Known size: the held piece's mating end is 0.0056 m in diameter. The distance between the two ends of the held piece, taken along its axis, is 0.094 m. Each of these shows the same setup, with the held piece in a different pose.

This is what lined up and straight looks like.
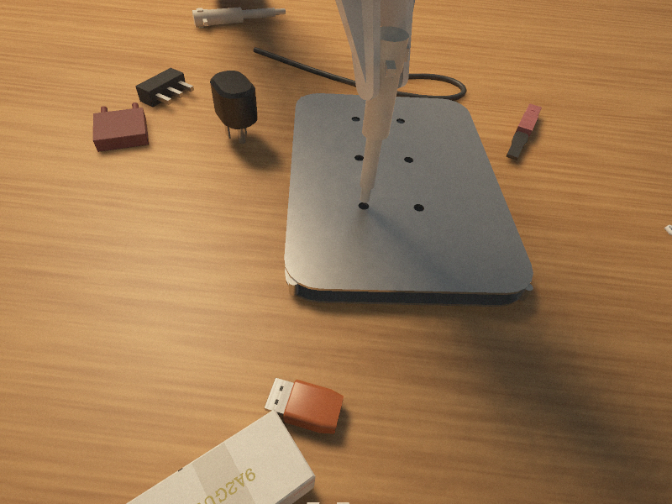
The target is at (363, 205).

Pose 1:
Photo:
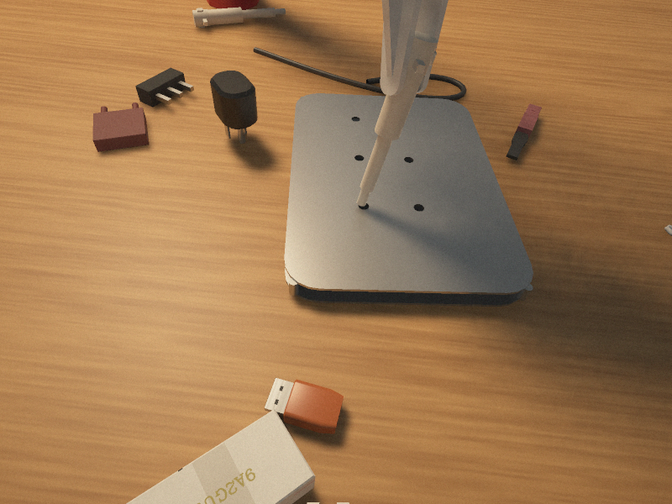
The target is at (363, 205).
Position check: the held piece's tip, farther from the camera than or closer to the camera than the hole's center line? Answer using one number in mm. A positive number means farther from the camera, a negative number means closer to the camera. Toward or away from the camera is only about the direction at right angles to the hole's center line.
-1

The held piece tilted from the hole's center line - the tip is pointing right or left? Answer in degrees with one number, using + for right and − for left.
-10
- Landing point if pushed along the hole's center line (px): (360, 206)

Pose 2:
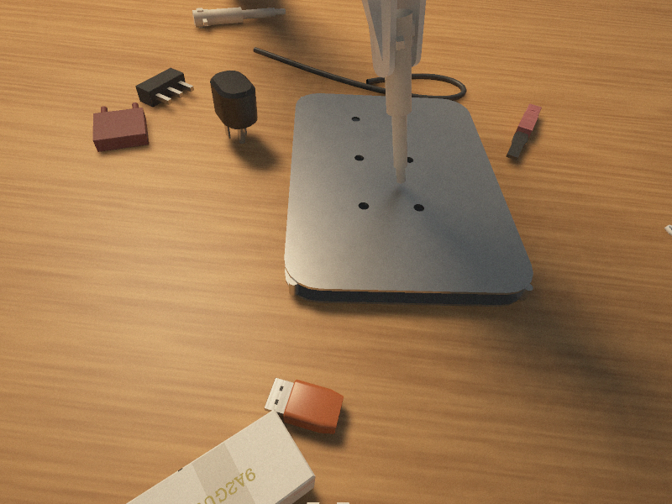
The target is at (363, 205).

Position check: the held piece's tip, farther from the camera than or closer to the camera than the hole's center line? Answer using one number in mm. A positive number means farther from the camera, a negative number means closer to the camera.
24

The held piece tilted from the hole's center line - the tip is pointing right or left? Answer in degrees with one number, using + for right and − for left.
12
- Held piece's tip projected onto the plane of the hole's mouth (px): (399, 186)
